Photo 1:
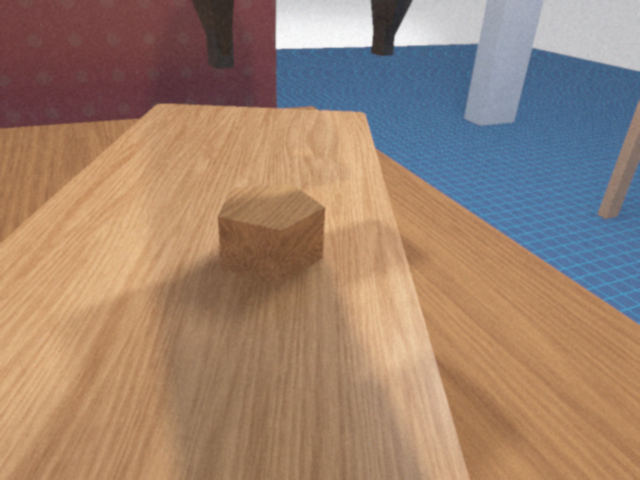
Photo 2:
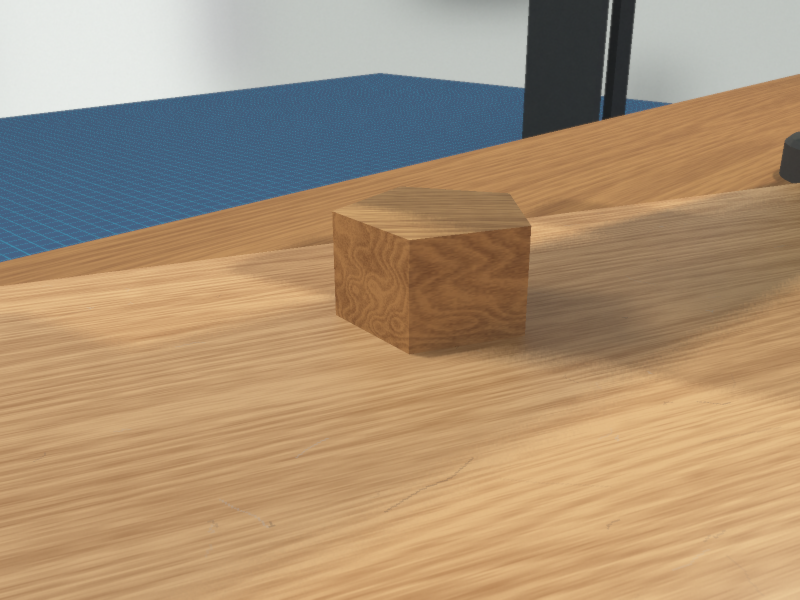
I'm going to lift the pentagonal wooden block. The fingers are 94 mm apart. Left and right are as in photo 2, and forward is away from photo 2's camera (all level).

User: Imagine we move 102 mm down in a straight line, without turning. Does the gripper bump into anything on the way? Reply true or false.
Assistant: true
